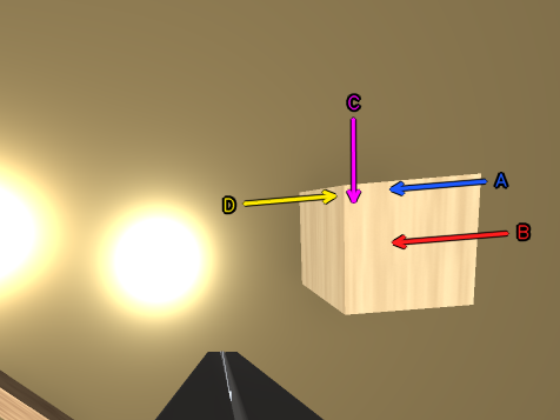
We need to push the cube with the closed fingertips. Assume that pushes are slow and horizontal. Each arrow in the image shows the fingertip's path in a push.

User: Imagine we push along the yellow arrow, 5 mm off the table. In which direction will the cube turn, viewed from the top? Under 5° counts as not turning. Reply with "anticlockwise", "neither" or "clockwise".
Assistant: clockwise

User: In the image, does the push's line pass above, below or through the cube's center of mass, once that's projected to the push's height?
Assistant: Above it

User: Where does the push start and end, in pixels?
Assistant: From [245, 203] to [333, 196]
